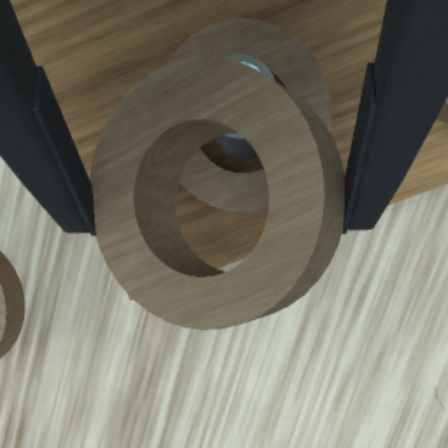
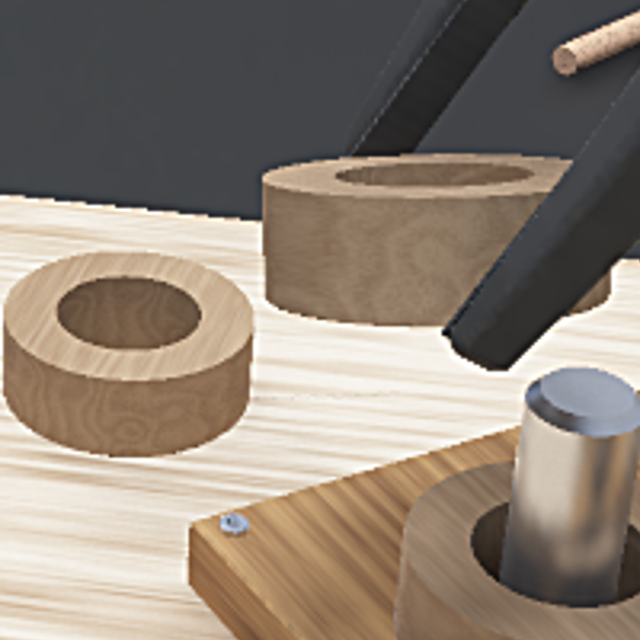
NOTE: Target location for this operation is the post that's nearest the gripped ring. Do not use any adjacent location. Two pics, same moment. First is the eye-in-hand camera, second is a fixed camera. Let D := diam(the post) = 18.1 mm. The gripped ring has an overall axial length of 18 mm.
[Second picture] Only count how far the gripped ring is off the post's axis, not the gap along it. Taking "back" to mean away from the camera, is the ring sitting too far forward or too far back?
too far forward

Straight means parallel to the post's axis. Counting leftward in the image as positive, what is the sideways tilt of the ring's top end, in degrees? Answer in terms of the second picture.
7°

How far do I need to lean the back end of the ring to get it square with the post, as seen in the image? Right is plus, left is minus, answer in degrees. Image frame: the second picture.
7°

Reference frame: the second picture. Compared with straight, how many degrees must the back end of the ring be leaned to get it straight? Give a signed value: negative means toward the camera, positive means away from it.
-19°

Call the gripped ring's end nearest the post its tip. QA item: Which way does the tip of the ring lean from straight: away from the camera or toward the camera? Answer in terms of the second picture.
The tip leans 19° toward the camera.

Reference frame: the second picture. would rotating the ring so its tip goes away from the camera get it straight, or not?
yes

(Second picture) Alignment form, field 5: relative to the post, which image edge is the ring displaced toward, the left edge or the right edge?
Left edge

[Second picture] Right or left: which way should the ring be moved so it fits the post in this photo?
right
